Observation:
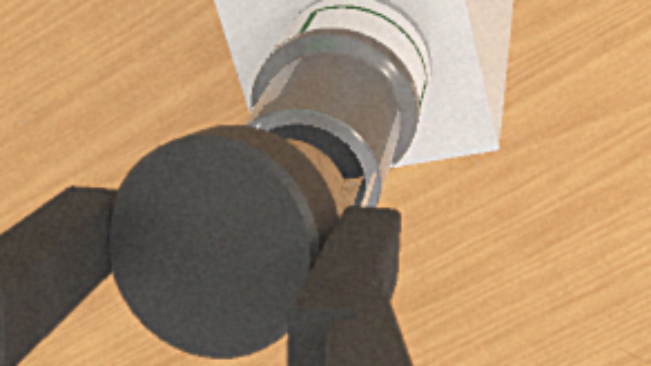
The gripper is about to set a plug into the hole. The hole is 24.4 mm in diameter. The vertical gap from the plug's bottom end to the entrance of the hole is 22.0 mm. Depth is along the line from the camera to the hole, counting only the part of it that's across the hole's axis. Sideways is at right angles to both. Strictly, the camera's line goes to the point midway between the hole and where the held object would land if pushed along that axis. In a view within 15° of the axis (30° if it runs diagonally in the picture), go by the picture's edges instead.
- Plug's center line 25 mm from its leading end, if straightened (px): (247, 289)
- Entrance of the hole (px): (302, 181)
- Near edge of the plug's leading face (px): (316, 148)
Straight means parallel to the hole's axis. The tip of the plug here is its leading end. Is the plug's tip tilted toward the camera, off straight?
No.
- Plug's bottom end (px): (288, 202)
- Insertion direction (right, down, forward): [0.01, -0.35, 0.94]
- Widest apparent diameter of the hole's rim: 128 px
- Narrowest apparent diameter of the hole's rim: 110 px
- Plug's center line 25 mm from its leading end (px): (217, 244)
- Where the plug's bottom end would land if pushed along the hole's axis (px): (315, 142)
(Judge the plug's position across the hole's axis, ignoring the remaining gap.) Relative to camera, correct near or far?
Far
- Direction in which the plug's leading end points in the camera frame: [0.17, -0.08, 0.98]
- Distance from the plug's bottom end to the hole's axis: 8.9 mm
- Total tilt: 18.4°
